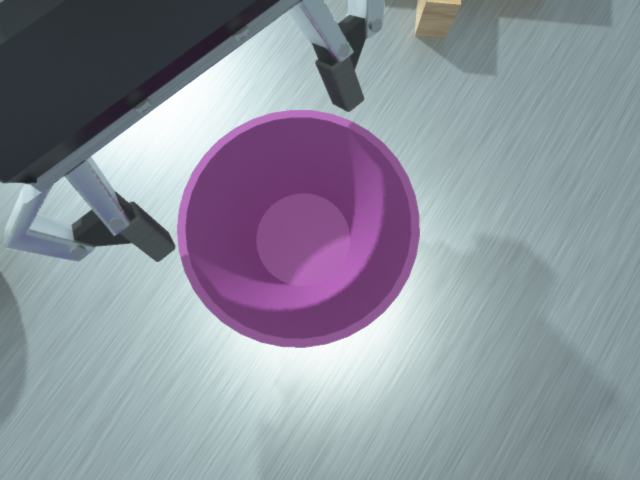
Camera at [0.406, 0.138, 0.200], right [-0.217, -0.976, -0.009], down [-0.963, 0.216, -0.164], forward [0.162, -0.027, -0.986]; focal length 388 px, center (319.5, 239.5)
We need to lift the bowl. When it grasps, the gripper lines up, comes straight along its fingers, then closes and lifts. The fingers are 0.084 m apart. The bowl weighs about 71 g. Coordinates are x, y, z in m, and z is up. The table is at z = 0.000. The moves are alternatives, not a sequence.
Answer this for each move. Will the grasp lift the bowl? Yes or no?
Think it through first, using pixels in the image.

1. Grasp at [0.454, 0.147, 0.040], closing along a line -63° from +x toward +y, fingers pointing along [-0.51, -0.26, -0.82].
Open fingertips: [198, 261] and [352, 138]
Their height above the table: 0.040 m
Way in: a finger hits the bowl at [341, 118].
Answer: No

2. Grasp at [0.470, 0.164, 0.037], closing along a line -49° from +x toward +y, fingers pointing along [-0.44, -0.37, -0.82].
Open fingertips: [171, 250] and [291, 103]
Their height above the table: 0.037 m
Way in: clear.
The fingers overlap it by 0.011 m from their tips.
They meet a corner or a slope.
That's too steep for friction to hold.
Answer: No
